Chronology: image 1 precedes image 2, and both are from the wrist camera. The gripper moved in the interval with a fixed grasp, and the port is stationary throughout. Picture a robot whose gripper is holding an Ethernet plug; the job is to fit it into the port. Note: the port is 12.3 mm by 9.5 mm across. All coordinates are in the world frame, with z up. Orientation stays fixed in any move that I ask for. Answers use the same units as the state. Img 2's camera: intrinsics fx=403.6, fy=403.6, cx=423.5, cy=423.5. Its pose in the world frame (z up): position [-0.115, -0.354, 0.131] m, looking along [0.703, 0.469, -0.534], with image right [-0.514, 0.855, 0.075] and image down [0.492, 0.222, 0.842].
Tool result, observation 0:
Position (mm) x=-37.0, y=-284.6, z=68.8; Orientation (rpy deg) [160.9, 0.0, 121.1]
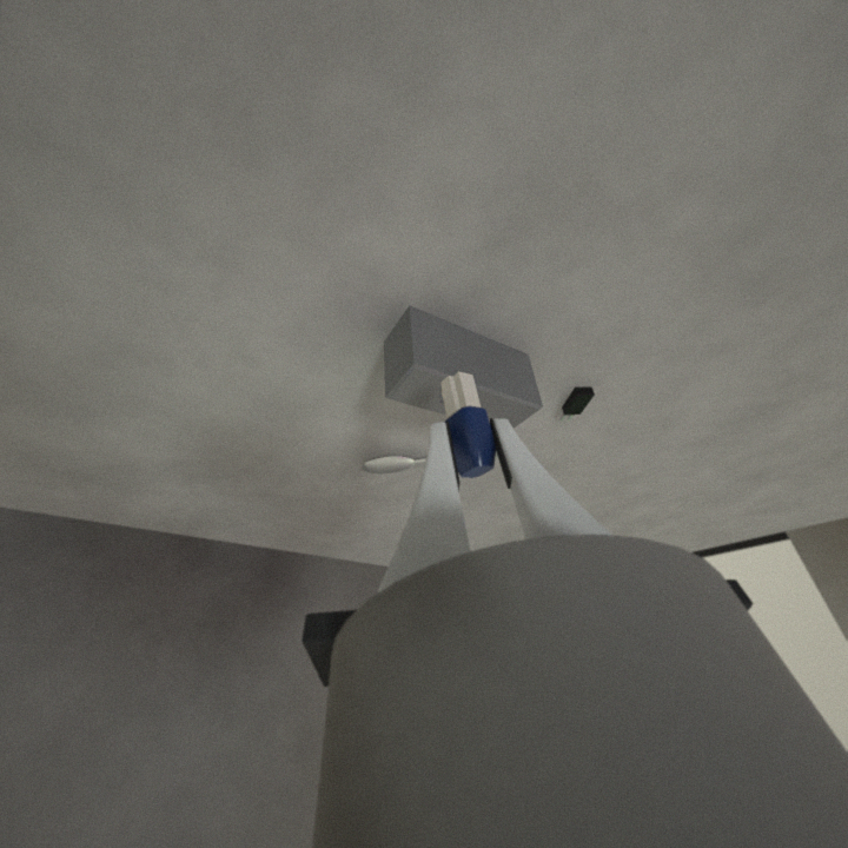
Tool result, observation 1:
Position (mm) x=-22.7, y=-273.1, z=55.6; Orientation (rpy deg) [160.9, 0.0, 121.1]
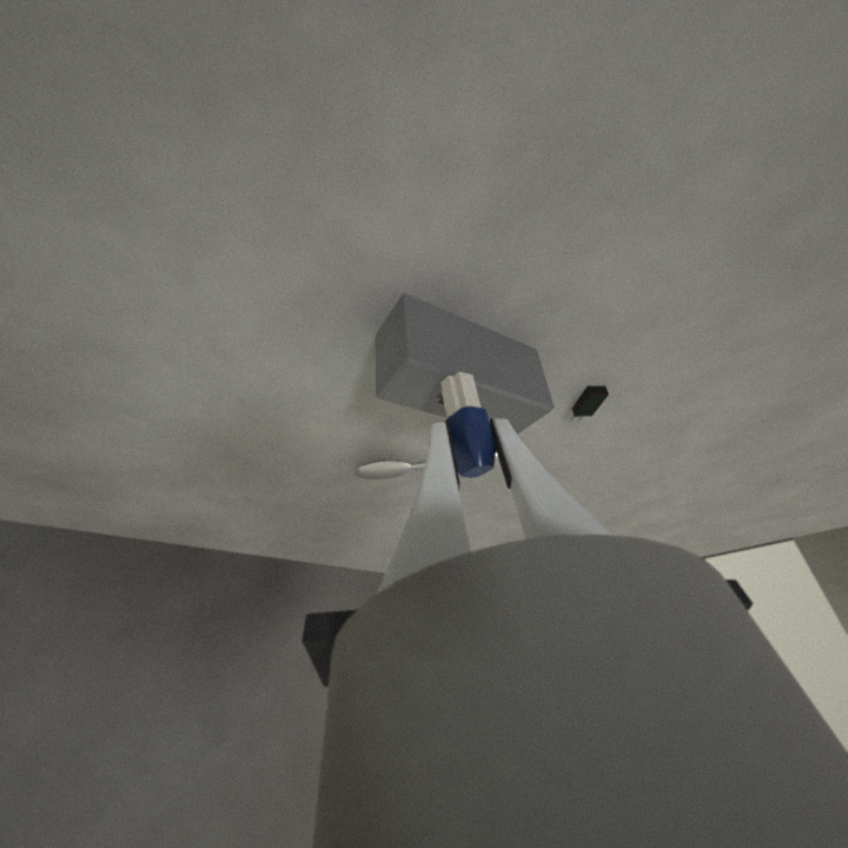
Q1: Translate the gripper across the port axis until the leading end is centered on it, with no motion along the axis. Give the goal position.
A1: x=-10.6, y=-266.3, z=55.6
